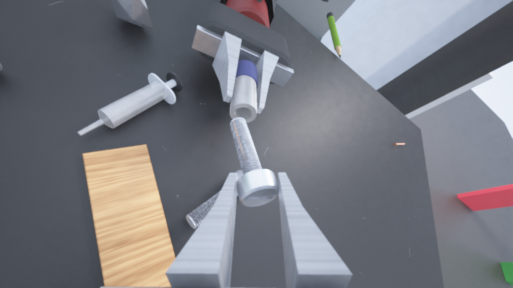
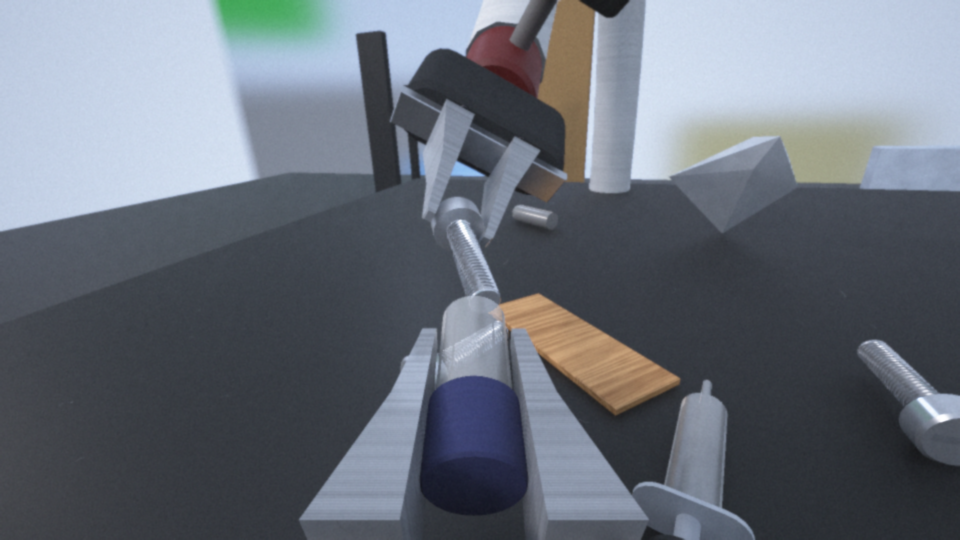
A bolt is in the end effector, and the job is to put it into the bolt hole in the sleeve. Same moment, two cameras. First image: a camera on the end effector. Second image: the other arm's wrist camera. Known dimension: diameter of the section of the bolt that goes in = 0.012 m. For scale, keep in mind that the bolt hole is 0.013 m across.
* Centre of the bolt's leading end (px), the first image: (237, 123)
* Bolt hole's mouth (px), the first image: (243, 113)
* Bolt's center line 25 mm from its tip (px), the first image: (246, 150)
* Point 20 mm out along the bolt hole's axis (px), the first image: (242, 134)
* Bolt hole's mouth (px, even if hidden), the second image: (473, 321)
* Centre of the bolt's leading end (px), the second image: (485, 302)
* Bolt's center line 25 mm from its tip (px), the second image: (470, 260)
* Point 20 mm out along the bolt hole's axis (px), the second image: (473, 286)
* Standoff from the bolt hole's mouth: 11 mm
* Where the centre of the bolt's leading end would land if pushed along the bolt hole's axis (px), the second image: (486, 322)
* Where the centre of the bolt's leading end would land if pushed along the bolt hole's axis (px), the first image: (238, 112)

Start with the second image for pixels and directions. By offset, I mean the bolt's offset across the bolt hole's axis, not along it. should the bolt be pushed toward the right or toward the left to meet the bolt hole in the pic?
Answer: toward the left

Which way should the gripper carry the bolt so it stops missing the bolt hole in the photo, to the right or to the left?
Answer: It should carry it to the left.

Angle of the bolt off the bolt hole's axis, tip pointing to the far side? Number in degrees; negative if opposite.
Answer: 7

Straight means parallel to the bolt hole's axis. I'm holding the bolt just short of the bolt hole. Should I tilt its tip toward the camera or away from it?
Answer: Toward the camera.

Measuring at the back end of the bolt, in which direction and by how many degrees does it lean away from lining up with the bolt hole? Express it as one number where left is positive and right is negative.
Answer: +13°

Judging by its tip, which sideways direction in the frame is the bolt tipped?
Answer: Right

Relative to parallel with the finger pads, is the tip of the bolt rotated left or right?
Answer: Right

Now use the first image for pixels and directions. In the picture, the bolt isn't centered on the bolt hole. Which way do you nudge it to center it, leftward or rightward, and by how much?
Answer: Rightward, 4 mm

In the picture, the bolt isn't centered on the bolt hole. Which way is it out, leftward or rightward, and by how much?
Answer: Leftward, 4 mm
